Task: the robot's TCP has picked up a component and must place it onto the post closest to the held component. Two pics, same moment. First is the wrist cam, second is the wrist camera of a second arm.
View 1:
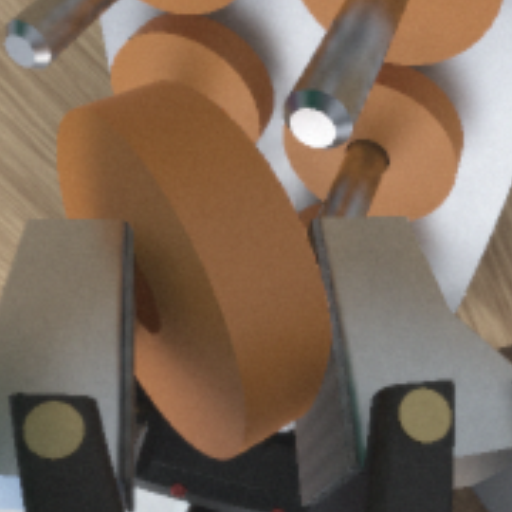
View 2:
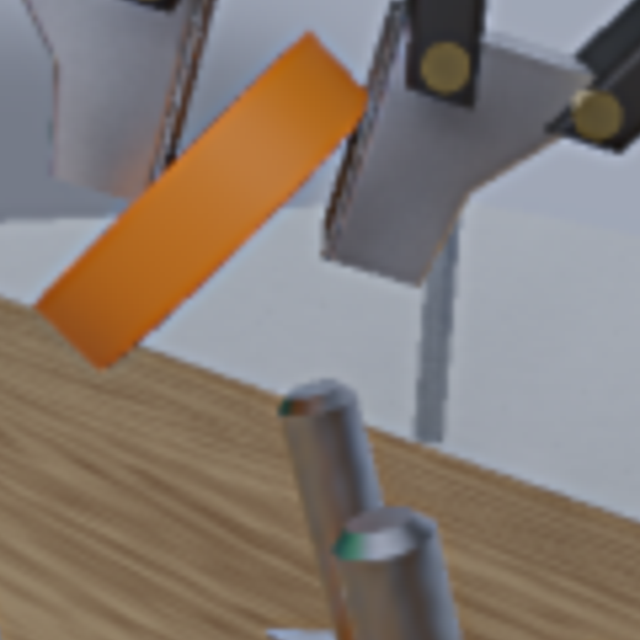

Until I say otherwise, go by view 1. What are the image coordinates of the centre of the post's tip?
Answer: (312, 128)
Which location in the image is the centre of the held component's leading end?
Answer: (213, 255)
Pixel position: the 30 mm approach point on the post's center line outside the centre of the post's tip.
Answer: (200, 327)
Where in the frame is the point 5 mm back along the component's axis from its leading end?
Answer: (173, 273)
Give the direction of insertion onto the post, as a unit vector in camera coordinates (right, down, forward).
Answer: [0.50, -0.65, 0.57]
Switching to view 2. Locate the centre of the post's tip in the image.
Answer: (313, 388)
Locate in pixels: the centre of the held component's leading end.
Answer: (236, 235)
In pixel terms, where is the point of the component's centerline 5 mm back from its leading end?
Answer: (201, 200)
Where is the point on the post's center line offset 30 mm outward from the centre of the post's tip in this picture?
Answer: (247, 114)
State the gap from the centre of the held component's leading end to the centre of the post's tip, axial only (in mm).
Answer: 19.0 mm
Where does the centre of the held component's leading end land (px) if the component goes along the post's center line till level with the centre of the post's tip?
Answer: (279, 408)
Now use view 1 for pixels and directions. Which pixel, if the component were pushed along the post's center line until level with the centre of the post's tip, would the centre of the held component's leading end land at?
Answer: (278, 145)
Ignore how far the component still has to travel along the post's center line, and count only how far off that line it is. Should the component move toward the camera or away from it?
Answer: toward
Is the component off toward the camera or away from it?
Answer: away
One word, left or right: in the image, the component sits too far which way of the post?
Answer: left
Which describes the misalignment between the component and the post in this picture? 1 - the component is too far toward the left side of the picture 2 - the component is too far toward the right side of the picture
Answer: 1
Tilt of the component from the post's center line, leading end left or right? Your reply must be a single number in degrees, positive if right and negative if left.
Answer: 31
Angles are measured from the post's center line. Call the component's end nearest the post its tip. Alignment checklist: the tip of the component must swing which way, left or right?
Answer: left
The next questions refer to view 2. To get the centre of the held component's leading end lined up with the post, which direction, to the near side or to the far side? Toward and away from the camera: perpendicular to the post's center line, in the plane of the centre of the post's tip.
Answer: far side
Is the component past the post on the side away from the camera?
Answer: No
